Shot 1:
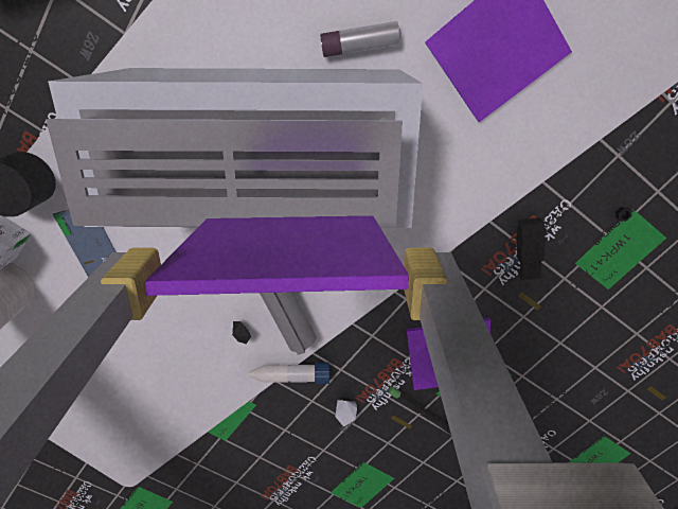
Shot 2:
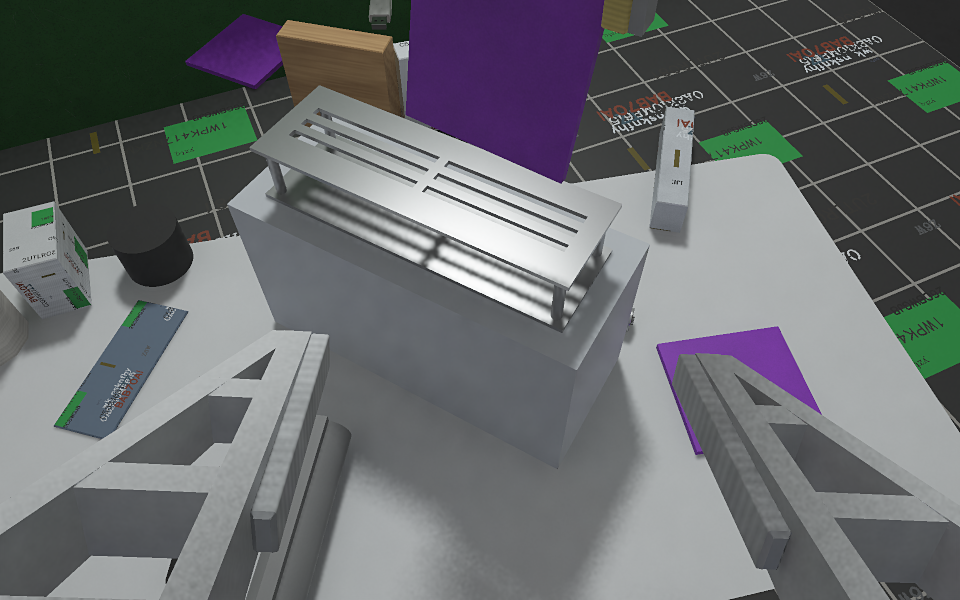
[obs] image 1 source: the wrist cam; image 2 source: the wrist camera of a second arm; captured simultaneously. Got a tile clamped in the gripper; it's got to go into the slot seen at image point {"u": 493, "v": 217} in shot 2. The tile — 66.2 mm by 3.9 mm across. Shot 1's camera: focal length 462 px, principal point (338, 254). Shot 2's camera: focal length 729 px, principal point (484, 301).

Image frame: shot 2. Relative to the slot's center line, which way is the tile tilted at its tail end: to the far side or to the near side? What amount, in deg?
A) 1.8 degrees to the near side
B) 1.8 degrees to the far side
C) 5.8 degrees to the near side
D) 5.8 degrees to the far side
D

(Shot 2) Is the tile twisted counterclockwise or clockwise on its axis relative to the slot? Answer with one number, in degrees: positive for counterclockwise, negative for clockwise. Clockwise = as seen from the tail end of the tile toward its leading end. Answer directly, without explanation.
0.3

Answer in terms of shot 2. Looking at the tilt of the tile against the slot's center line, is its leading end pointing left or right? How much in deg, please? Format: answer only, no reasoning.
7.0 degrees left

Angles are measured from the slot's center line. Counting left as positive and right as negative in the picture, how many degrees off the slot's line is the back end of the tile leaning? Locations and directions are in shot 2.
-7.0°

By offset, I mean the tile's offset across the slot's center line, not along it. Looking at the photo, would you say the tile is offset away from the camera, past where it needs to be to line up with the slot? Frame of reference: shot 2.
Yes

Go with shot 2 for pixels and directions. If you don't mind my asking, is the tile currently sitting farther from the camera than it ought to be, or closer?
farther

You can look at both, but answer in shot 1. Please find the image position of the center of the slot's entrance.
(307, 193)

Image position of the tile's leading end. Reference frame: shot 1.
(290, 221)

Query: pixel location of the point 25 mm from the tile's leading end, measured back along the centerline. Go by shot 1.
(287, 237)

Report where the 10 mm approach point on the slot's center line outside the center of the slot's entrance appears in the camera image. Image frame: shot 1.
(306, 200)

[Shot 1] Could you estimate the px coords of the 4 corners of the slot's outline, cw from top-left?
(236, 188), (378, 189), (377, 197), (237, 197)

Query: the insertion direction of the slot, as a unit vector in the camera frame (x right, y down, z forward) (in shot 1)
[0.00, -0.43, 0.90]

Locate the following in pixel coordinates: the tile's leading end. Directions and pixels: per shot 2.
(483, 146)

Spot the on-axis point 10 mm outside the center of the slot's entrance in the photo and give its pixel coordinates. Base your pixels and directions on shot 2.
(493, 200)

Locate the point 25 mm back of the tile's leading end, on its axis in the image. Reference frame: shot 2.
(492, 86)

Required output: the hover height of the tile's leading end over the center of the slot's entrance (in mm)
36

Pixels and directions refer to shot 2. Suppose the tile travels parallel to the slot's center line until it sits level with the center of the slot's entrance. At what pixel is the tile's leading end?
(483, 213)

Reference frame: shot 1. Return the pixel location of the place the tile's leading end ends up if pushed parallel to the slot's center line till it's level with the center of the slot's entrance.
(298, 193)
